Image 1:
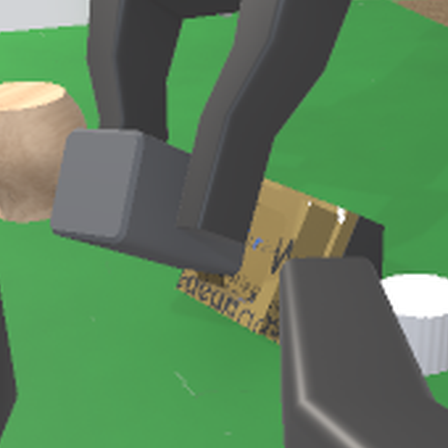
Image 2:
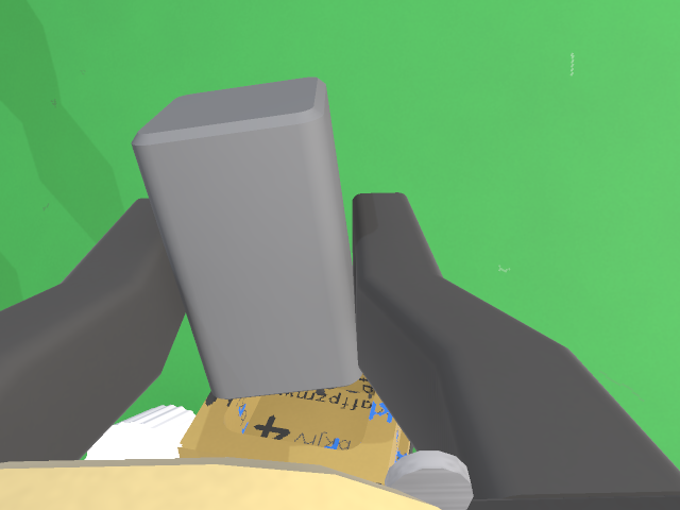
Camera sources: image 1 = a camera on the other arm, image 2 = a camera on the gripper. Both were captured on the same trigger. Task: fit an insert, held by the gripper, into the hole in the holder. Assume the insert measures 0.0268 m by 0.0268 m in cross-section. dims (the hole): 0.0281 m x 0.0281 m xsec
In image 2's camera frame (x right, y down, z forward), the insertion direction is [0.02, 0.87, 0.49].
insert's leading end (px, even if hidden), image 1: [214, 225]
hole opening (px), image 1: [239, 247]
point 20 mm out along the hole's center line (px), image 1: [189, 231]
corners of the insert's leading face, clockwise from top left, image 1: [190, 180], [257, 185], [239, 273], [173, 263]
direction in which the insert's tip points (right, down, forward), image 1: [0.58, 0.10, 0.81]
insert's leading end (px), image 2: [291, 349]
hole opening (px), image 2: [306, 389]
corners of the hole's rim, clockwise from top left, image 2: [265, 339], [384, 355], [360, 453], [216, 429]
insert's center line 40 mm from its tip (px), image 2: [246, 147]
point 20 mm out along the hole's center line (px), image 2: [301, 310]
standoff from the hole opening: 13.4 mm
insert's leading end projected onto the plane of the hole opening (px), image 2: [295, 401]
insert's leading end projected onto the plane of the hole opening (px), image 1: [246, 237]
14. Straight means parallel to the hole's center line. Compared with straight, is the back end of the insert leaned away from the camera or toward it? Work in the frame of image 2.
Away from the camera
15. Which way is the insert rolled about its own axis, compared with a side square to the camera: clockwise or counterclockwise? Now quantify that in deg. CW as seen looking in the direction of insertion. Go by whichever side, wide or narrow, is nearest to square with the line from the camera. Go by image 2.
clockwise, 12°
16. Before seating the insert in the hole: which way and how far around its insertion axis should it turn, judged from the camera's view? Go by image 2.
clockwise 13°
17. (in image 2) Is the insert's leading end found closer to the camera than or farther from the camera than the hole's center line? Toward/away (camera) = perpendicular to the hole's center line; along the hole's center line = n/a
closer
